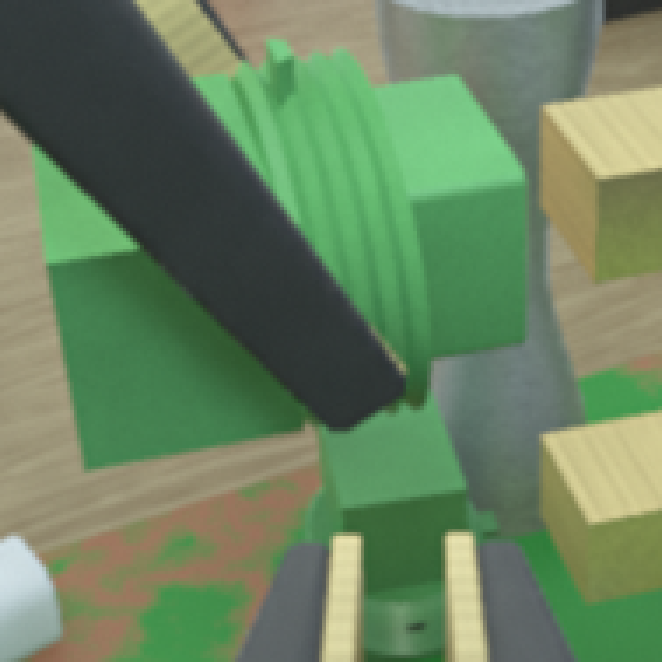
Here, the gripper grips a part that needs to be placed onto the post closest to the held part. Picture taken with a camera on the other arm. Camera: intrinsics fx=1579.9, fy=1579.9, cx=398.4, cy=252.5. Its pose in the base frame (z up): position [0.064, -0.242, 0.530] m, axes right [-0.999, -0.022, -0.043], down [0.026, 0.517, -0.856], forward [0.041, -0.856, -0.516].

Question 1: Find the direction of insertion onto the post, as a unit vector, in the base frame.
[-0.96, -0.27, 0.00]
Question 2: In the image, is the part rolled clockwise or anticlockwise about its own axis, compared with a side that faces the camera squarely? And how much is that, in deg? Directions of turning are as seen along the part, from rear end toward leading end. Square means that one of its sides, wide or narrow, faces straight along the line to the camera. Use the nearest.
30° clockwise
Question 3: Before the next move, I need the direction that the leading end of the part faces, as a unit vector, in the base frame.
[-0.96, -0.27, 0.00]
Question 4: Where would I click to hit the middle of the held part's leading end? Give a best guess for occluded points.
[490, 205]
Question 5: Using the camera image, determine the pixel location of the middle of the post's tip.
[567, 192]
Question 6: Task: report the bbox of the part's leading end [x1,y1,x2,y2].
[455, 69, 528, 349]
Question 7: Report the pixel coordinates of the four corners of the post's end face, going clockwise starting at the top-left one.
[541, 104], [597, 176], [595, 284], [541, 206]
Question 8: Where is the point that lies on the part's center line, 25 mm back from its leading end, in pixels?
[291, 237]
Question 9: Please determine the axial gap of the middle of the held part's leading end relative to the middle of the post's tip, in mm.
10.0
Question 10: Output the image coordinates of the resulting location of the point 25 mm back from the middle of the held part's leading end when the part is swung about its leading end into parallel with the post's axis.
[291, 237]
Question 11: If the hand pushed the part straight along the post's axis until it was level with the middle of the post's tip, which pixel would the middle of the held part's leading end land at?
[567, 192]
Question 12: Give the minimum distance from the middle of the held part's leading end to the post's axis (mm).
0.0
